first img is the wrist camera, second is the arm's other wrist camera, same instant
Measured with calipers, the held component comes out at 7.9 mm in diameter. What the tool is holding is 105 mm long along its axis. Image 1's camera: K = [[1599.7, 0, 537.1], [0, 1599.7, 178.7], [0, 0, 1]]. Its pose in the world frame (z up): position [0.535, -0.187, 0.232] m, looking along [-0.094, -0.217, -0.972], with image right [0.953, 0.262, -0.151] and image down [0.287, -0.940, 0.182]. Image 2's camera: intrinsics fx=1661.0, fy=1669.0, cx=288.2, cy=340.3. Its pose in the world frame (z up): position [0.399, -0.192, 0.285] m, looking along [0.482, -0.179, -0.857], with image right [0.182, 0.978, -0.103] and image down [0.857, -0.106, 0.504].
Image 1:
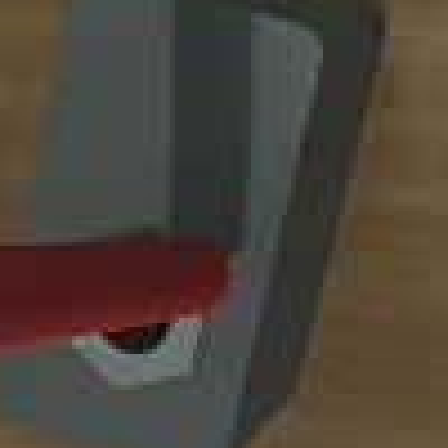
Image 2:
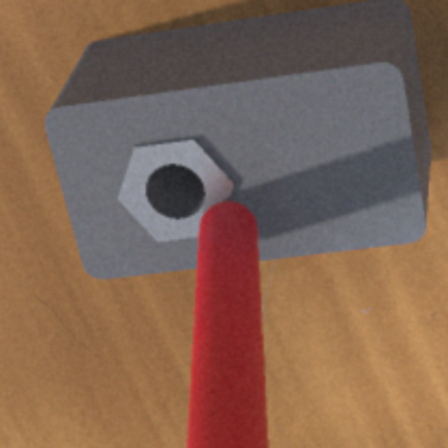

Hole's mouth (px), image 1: x=132, y=314
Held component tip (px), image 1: x=192, y=275
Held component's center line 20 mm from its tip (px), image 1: x=88, y=287
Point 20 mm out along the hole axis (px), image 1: x=40, y=375
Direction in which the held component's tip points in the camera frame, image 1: [0.23, 0.01, 0.97]
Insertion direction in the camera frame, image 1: [0.15, -0.18, 0.97]
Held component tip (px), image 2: x=228, y=229
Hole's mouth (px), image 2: x=175, y=191
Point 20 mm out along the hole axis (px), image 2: x=149, y=261
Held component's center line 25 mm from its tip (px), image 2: x=228, y=293
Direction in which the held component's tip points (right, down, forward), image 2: [-0.03, -0.37, 0.93]
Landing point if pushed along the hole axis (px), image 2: x=230, y=223
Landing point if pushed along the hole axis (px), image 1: x=199, y=270

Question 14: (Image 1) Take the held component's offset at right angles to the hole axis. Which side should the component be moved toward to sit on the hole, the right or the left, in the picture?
left

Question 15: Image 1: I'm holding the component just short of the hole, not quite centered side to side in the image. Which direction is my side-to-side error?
Rightward.

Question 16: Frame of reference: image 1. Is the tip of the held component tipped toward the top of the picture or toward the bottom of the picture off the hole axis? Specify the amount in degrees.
11° down

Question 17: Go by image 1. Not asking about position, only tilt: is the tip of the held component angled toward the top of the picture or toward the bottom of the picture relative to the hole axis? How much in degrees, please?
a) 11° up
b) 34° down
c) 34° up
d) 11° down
d

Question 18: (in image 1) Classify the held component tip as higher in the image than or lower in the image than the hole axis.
Higher

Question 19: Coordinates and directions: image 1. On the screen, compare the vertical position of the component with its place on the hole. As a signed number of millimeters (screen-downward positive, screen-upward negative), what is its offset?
-4.7 mm

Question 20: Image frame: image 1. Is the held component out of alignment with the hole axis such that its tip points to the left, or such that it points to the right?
Right

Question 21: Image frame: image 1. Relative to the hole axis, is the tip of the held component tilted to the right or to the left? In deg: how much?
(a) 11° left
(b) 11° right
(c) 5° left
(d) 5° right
d
